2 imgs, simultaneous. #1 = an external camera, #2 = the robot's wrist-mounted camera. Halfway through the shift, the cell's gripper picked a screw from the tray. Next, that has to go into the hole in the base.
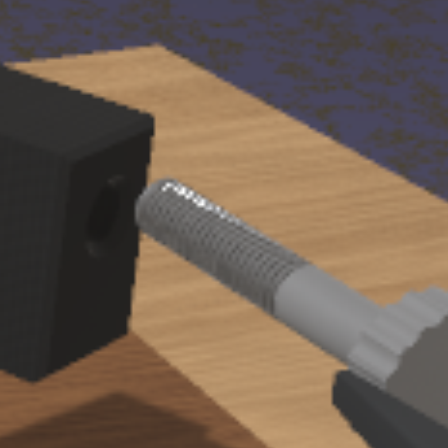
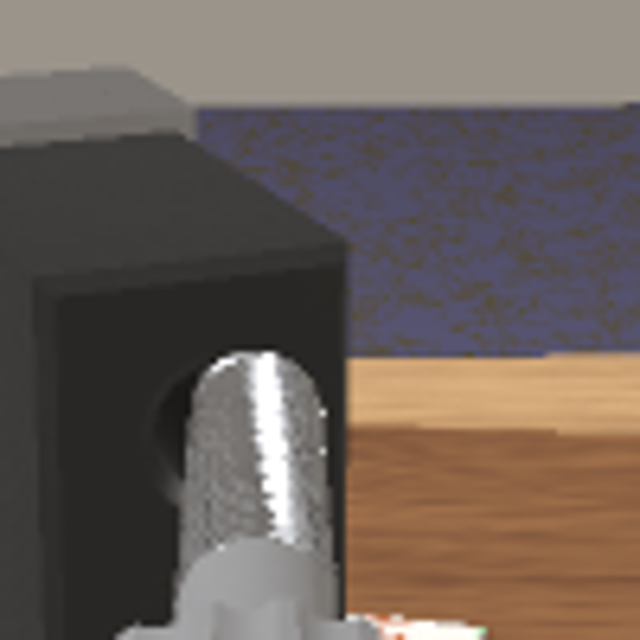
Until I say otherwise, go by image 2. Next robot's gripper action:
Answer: Swing the screw's rear end 22 degrees to the right, pivoting on its tip. Shift the screw 0.8 mm to the right and 6.0 mm toward the bottom of the picture. Then guide it straight in.
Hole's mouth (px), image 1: x=110, y=217
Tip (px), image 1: x=159, y=206
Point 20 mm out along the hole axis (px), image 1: x=201, y=250
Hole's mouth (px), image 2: x=222, y=432
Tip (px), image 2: x=256, y=410
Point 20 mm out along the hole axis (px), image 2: x=304, y=508
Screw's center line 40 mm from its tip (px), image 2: x=256, y=600
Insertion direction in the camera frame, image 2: [-0.37, -0.19, 0.91]
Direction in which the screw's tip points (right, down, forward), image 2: [0.00, -0.21, 0.98]
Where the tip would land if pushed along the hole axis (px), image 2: x=213, y=373
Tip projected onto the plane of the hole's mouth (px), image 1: x=111, y=188
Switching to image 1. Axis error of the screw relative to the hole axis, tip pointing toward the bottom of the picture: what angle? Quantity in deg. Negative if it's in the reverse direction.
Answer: -9
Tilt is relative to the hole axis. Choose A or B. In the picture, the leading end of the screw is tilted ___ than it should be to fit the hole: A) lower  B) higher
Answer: B
